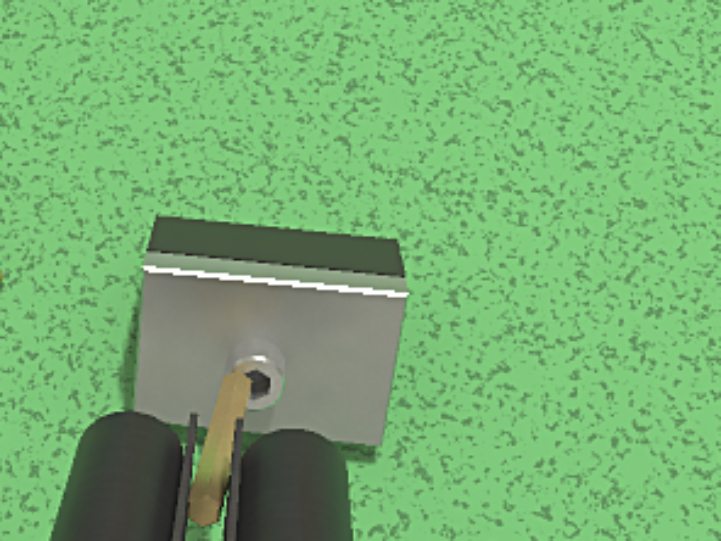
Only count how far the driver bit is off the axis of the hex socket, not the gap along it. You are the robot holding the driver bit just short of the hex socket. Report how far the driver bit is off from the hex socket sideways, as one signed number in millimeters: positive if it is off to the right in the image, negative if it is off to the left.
-2.5 mm
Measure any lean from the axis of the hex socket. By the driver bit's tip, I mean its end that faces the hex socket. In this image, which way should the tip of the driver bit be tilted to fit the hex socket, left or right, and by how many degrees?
Left, 4 degrees
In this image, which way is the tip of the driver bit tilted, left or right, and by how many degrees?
Right, 4 degrees
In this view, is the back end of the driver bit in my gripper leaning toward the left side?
Yes
